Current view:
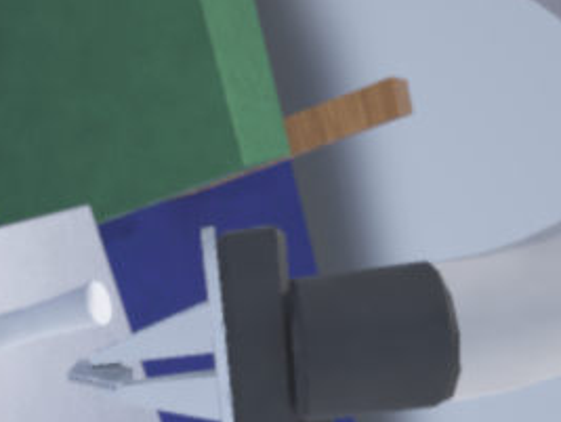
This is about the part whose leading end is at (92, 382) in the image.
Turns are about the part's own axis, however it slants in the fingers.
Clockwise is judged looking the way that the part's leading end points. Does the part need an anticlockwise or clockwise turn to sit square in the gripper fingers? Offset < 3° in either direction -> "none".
clockwise

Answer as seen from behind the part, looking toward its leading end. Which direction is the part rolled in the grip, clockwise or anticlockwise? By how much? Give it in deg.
14° anticlockwise
